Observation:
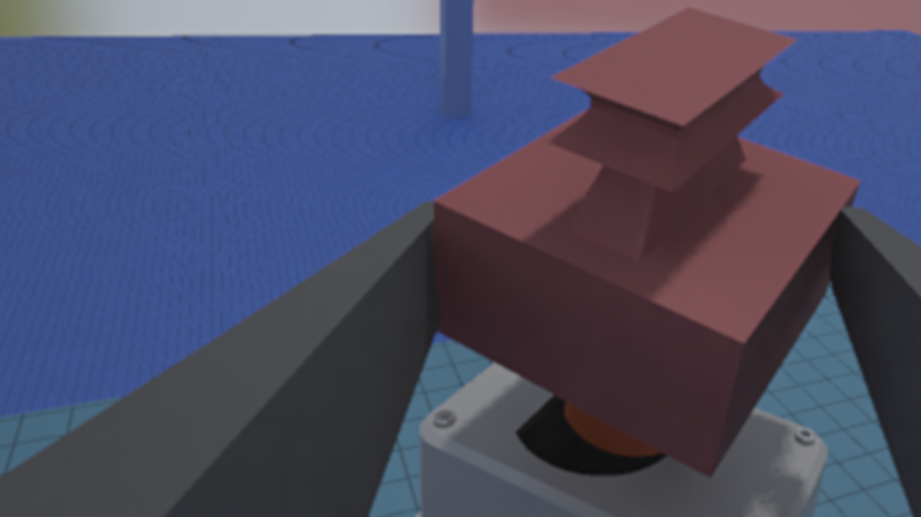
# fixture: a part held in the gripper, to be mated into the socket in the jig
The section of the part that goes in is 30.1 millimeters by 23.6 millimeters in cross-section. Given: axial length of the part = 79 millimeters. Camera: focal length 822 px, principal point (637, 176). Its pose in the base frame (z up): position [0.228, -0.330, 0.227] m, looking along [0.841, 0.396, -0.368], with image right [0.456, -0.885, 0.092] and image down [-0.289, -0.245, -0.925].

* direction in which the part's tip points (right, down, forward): [-0.12, 0.86, 0.50]

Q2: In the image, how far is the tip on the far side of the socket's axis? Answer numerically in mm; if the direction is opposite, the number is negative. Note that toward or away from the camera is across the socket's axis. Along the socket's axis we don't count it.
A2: -0.2

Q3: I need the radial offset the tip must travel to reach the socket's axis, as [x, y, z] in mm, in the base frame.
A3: [-2.6, 6.0, 0.0]
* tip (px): (629, 402)
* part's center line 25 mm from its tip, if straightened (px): (640, 299)
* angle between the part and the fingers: 79 degrees

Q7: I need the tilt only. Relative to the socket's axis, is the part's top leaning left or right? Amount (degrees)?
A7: 2 degrees right

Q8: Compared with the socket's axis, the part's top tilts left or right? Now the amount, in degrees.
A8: 2 degrees right
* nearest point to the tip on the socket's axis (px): (599, 398)

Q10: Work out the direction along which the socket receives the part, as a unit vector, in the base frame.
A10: [0.00, 0.00, -1.00]
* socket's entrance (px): (597, 416)

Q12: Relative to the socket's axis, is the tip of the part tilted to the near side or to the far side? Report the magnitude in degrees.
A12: 8 degrees to the far side

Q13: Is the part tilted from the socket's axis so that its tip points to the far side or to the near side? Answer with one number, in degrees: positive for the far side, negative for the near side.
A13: 8
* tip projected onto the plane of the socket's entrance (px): (628, 419)
